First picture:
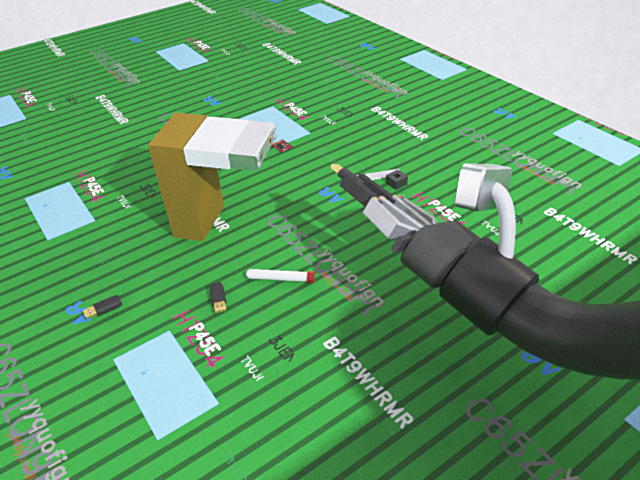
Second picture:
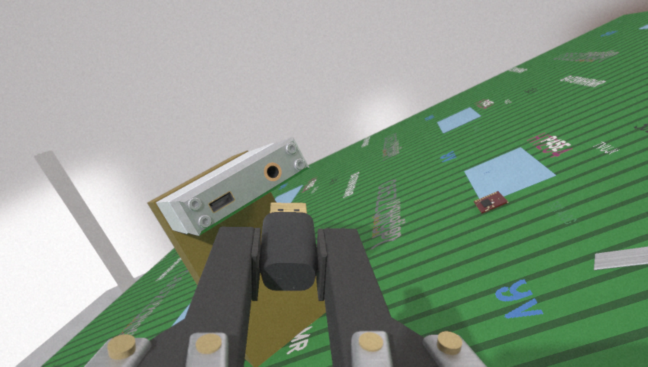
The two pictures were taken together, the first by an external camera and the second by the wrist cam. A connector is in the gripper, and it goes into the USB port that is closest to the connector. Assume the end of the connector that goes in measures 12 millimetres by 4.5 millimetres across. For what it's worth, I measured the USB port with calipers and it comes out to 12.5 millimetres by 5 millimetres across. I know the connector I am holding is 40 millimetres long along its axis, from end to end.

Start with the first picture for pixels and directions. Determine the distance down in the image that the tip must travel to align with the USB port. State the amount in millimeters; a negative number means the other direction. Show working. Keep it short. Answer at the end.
Tip at [334, 165], USB port at [261, 155]
Gap along the axis ≈ 82.7 mm
Pushed straight in, it lands at [262, 158]
Its miss has a component of 2.8 px down in the image
Scale that way ≈ 0.9 px/mm
Offset = 2.8 / 0.9 = 3.1 mm
So: -3.1

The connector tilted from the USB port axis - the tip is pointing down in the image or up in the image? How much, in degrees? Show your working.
Tip at [334, 165]
10 mm back along its center line: [340, 170]
If it were straight, that would be at [343, 166]
The difference has a component of 4.4 px down in the image
At about 0.93 px/mm, that's 4.4 / 0.93 = 4.7 mm
Its back end leans asin(4.7 / 10) = 28° that way, so its tip points up in the image
So: Up, 28 degrees

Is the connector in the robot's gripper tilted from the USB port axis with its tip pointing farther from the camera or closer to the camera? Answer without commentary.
Farther

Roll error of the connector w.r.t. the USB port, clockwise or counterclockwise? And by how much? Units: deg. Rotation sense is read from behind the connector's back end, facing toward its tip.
Clockwise, 27 degrees

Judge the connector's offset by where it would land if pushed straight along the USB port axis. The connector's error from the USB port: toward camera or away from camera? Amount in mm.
Away from camera, 2.1 mm.

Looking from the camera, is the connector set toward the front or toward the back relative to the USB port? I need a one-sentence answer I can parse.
It is set toward the back.

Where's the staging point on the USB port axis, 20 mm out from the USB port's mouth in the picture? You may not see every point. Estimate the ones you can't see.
[279, 157]

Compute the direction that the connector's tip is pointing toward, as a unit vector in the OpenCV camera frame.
[-0.69, -0.60, 0.41]

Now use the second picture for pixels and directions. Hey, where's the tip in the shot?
[288, 208]

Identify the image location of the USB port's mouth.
[221, 201]

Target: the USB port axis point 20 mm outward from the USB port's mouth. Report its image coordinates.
[232, 201]

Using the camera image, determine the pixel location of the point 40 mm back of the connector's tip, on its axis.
[288, 276]

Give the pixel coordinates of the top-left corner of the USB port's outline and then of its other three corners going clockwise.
[208, 203], [229, 191], [234, 200], [213, 212]

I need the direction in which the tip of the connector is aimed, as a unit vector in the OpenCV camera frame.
[-0.08, -0.40, 0.91]

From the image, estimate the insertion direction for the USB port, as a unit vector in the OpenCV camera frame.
[-0.46, 0.05, 0.89]

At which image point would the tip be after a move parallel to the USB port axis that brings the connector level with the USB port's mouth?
[225, 208]

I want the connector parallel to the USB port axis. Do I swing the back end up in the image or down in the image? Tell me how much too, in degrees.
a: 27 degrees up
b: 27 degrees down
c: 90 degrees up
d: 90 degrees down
a

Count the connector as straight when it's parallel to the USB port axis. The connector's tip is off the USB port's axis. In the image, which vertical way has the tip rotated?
Up
